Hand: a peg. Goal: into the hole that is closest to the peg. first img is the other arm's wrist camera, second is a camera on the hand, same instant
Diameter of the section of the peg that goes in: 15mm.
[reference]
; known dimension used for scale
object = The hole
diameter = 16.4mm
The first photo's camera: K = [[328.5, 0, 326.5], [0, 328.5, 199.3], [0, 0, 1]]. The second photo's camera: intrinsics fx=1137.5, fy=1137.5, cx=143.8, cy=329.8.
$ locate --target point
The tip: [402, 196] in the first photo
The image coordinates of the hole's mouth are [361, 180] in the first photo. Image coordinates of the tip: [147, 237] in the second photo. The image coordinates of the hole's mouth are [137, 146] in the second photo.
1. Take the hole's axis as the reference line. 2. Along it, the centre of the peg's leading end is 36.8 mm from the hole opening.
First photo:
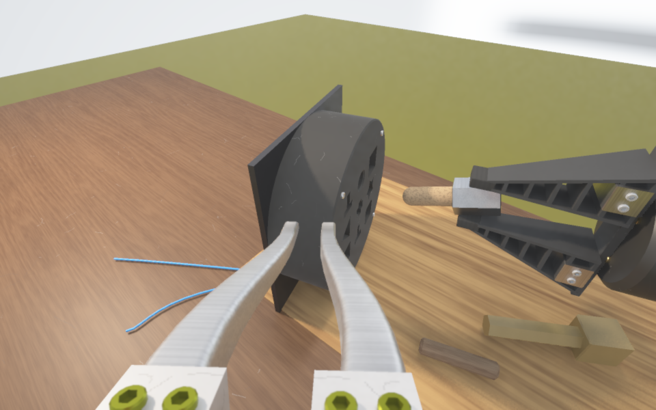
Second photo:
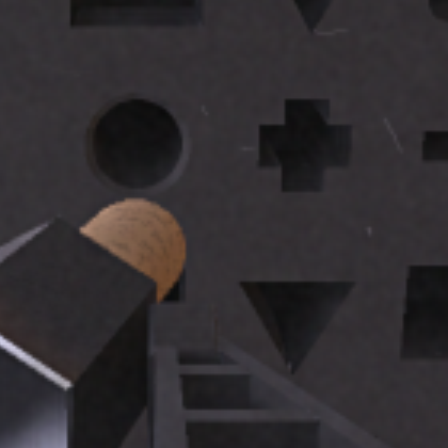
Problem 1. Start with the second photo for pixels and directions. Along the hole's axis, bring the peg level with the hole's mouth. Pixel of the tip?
[146, 177]
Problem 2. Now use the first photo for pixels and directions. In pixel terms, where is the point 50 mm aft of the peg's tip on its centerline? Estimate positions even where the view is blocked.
[470, 196]
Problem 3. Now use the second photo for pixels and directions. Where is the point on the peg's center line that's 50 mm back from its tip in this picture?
[28, 361]
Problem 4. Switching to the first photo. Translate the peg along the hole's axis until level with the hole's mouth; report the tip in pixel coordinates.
[359, 186]
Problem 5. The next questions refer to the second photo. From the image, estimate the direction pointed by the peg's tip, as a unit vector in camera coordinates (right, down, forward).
[0.27, -0.35, 0.90]
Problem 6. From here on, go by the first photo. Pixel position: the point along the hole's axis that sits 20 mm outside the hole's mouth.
[384, 186]
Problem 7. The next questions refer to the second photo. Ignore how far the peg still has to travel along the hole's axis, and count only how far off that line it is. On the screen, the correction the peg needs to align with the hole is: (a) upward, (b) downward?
(a) upward
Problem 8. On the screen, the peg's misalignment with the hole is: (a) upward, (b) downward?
(b) downward
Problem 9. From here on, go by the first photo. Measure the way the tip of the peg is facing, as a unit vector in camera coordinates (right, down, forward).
[-0.88, -0.01, 0.47]
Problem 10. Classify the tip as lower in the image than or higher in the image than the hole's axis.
lower
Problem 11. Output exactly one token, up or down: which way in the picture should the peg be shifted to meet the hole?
up
